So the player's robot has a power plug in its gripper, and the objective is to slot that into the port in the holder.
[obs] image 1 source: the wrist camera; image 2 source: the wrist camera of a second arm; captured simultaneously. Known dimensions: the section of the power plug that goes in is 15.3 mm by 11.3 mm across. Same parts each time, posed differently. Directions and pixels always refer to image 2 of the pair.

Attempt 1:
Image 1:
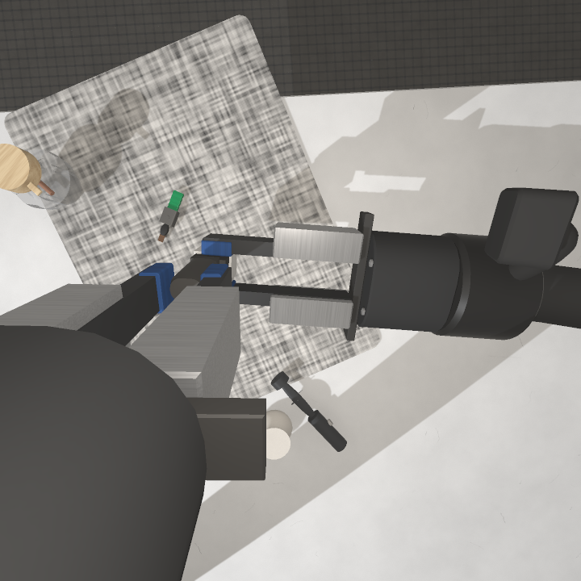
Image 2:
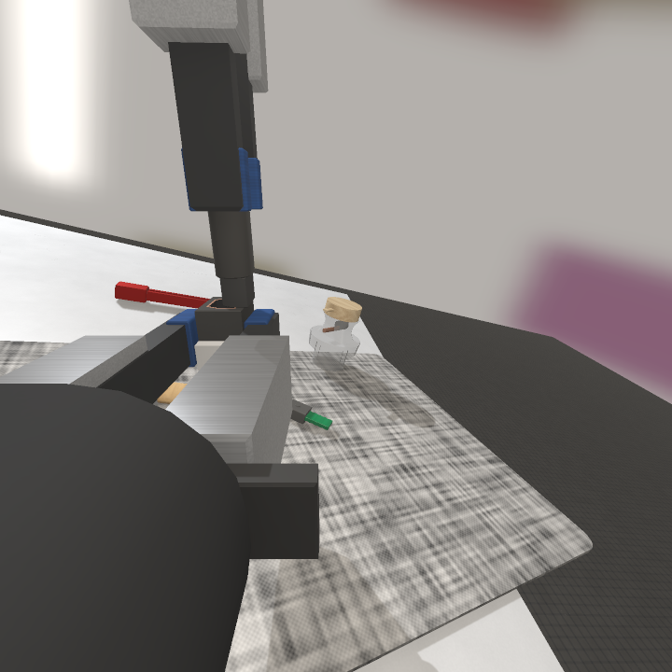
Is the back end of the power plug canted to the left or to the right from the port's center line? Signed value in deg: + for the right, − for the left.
0
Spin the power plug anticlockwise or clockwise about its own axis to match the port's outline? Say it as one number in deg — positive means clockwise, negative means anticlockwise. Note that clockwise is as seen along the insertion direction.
0
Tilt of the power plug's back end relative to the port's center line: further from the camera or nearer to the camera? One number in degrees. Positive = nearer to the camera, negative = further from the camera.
1
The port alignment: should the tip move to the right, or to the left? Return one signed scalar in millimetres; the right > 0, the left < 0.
-5.9

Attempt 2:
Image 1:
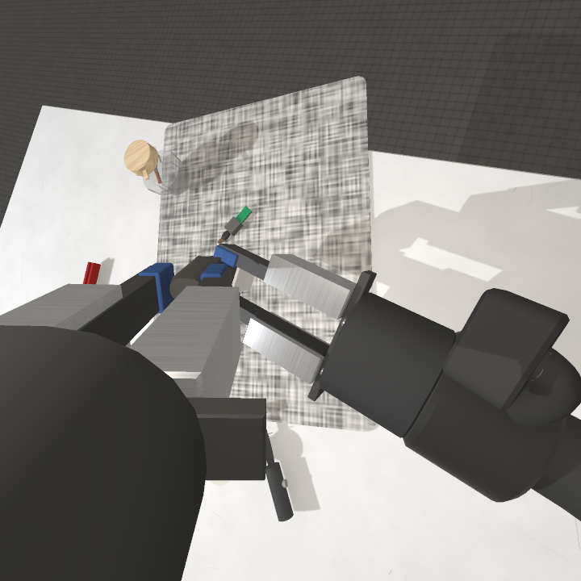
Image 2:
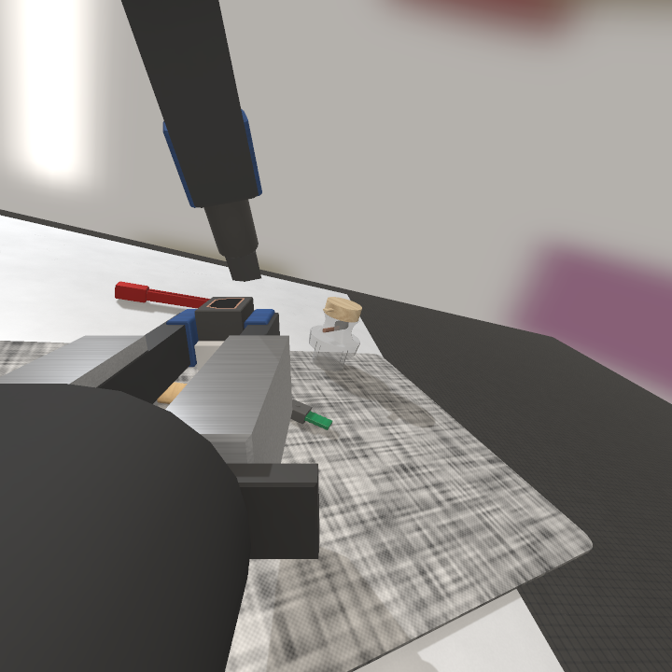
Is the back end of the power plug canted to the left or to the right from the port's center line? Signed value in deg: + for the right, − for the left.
-9
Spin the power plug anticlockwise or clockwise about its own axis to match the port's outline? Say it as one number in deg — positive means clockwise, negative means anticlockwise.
15
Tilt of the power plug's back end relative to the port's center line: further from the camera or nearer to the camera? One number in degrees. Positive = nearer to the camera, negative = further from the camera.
27
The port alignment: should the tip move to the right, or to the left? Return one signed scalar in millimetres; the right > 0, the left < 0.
-9.7

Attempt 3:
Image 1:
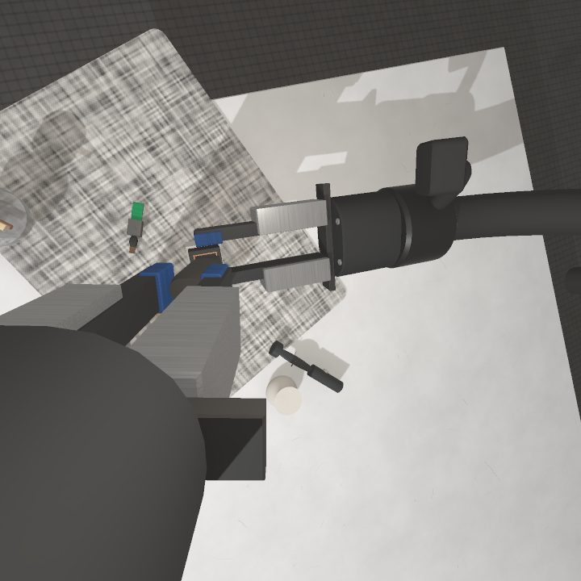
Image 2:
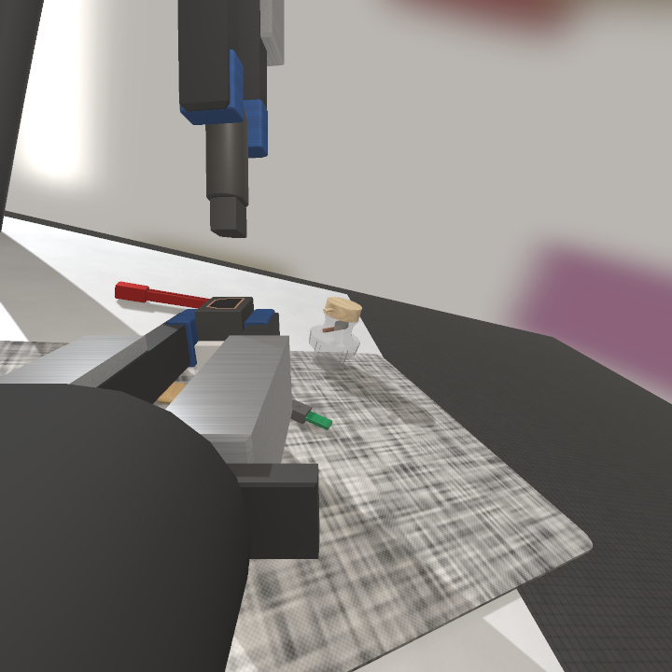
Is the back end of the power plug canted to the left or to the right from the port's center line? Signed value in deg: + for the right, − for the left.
6
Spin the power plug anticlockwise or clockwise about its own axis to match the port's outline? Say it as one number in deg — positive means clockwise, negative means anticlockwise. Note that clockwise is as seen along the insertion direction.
-2
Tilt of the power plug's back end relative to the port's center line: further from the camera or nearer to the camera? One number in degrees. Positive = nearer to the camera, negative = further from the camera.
-16
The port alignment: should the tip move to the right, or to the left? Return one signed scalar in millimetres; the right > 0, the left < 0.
-4.3
